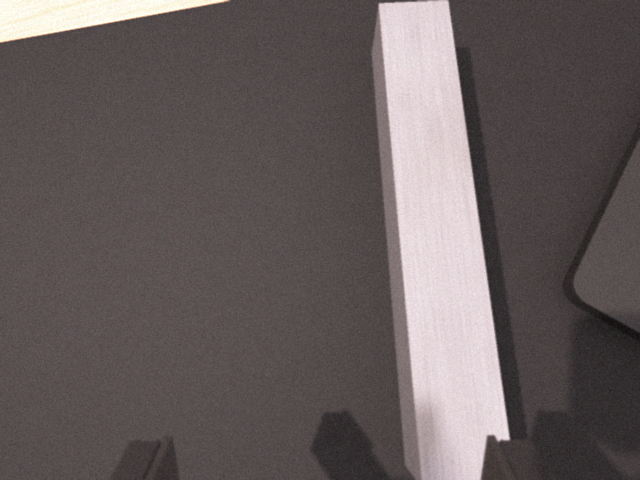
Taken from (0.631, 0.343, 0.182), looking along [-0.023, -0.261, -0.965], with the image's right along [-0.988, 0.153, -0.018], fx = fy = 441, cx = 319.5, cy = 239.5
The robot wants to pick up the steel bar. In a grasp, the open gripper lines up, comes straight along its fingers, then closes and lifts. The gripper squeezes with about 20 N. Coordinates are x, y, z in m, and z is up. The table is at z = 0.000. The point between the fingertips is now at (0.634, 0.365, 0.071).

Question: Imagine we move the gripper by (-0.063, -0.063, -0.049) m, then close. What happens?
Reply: It's held firmly, and lifts cleanly.

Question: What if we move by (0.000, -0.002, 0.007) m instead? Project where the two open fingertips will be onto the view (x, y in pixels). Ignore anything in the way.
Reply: (167, 460) and (490, 459)

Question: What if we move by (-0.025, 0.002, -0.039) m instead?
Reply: (298, 429) and (520, 428)
